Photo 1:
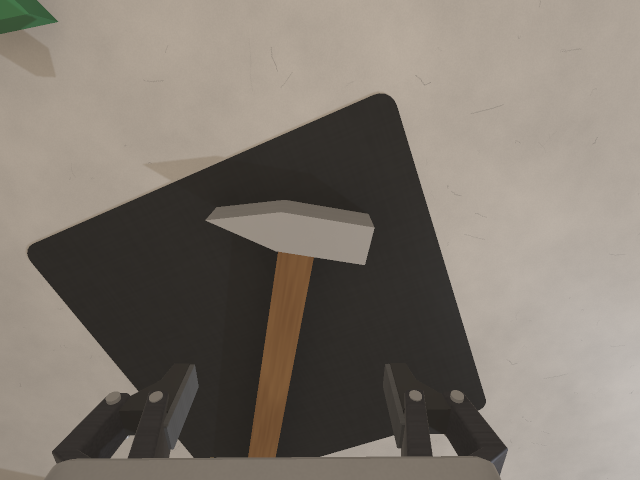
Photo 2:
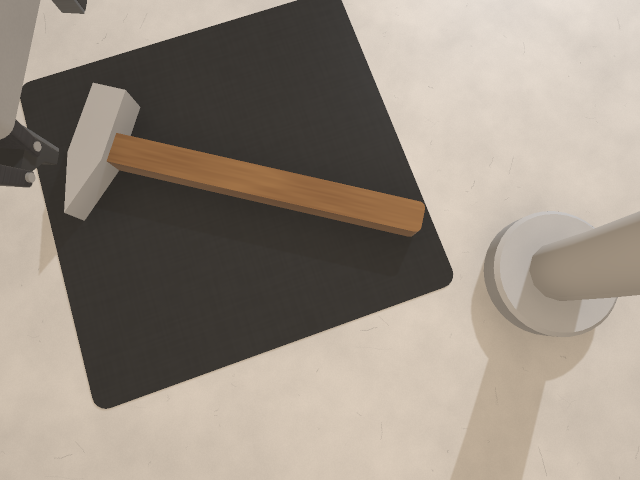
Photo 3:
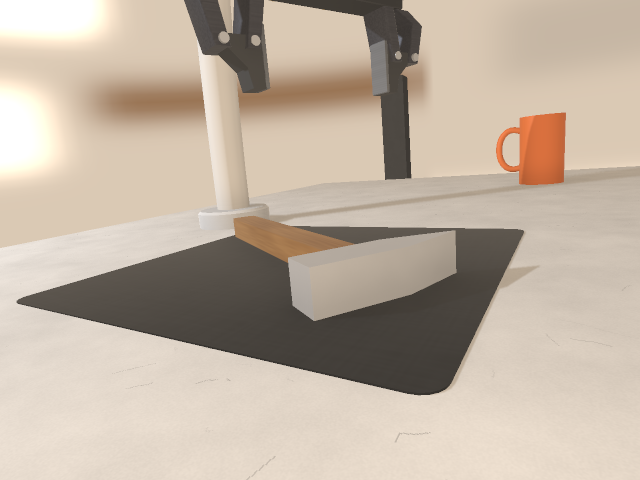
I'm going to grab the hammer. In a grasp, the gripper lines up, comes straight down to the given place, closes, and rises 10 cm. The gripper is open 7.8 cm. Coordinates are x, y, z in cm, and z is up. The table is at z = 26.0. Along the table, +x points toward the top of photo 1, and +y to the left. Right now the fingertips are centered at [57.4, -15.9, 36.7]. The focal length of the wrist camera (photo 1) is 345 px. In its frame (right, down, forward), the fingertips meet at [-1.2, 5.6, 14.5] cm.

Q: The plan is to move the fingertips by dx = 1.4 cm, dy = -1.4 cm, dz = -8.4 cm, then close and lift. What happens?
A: It slips out as the fingers close.
